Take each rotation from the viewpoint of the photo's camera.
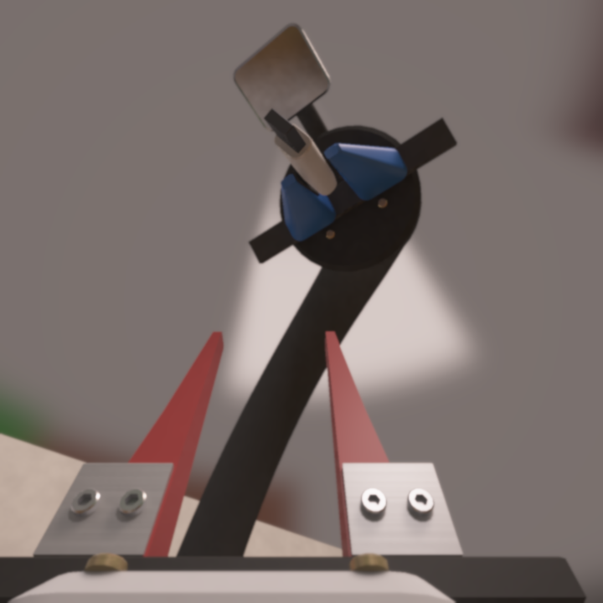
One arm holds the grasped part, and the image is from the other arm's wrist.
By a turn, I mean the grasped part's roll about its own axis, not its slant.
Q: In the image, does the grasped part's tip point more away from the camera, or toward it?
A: toward

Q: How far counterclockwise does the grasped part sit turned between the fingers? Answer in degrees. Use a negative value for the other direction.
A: 19.6

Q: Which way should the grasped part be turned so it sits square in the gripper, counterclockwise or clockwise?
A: clockwise
